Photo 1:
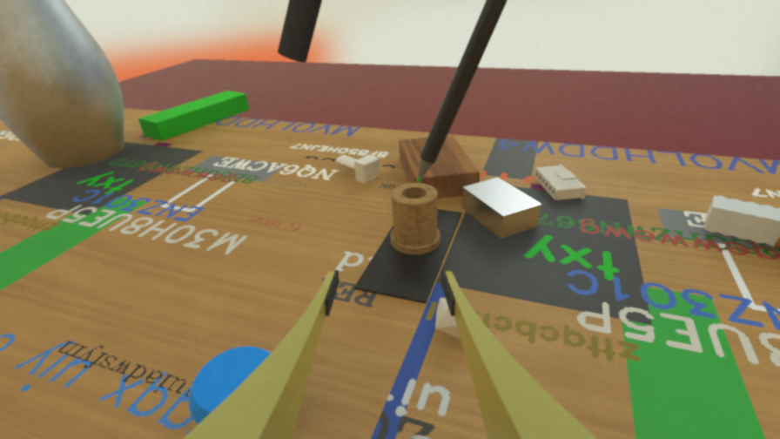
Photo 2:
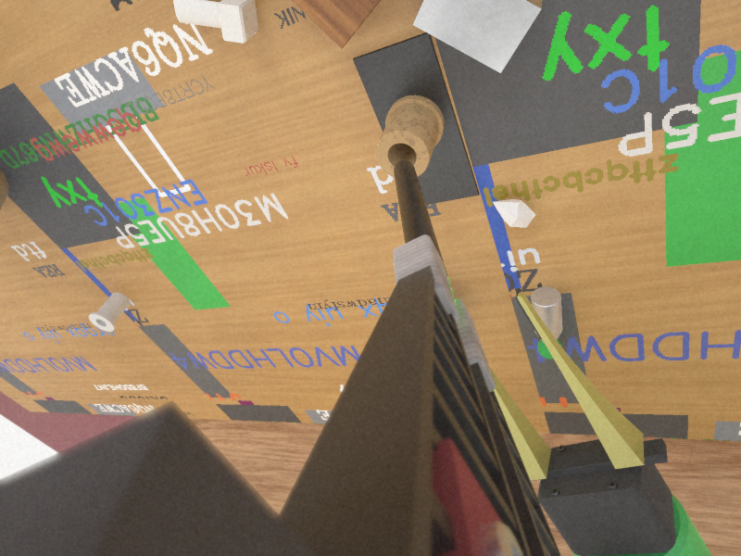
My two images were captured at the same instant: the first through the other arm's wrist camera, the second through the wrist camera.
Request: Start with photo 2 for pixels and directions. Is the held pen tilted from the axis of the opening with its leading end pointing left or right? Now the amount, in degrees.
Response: left, 8 deg
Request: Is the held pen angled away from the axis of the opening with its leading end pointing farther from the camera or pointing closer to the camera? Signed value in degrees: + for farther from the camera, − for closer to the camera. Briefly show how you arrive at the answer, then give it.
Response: Leading end at (402, 162)
50 mm back along its center line: (409, 194)
If it were straight, that would be at (376, 228)
The difference has a component of 36.5 px closer to the camera
At about 1.95 px/mm, that's 36.5 / 1.95 = 18.7 mm
Its back end leans asin(18.7 / 50) = 22° that way, so its leading end points farther from the camera
Answer: 22
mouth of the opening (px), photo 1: (414, 192)
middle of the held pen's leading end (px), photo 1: (417, 182)
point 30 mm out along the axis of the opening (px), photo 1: (413, 144)
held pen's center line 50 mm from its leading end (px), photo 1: (453, 100)
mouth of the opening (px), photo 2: (402, 156)
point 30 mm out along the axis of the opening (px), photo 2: (387, 191)
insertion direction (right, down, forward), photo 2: [0.26, -0.69, 0.67]
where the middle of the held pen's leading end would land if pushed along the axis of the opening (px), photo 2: (405, 154)
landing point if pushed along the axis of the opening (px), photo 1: (417, 192)
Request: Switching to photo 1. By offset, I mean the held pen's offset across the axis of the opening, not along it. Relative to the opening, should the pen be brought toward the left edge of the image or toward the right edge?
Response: It should be brought toward the left edge.
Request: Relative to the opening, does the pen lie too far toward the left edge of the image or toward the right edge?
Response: It lies too far toward the right edge.
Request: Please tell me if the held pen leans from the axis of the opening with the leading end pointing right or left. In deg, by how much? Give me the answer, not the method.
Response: left, 23 deg
